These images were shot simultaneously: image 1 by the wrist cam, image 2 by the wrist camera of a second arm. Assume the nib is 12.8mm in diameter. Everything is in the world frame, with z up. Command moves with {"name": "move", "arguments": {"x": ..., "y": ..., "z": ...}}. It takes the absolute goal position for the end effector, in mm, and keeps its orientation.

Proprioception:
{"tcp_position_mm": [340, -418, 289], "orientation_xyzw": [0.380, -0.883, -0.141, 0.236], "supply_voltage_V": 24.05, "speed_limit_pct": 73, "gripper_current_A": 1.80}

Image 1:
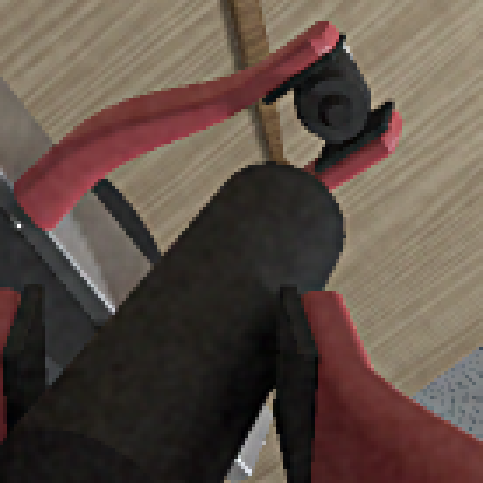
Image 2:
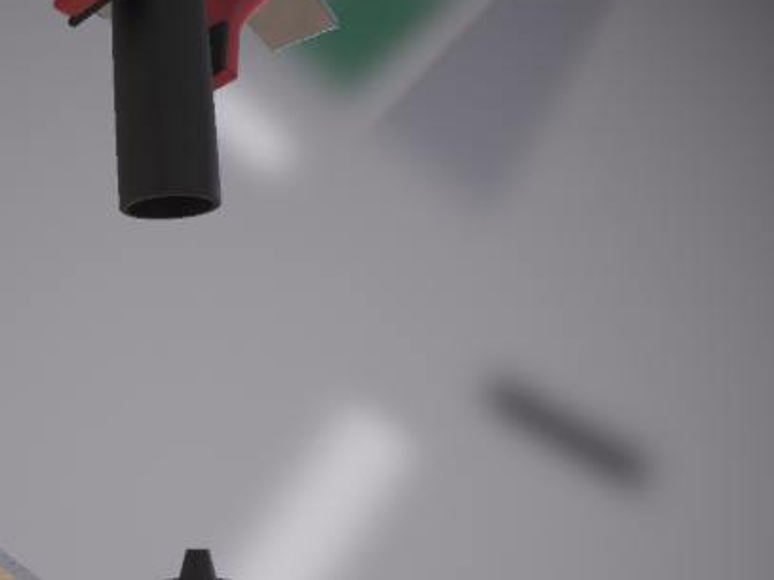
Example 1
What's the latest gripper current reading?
1.80 A
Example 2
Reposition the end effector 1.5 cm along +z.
{"name": "move", "arguments": {"x": 340, "y": -418, "z": 304}}
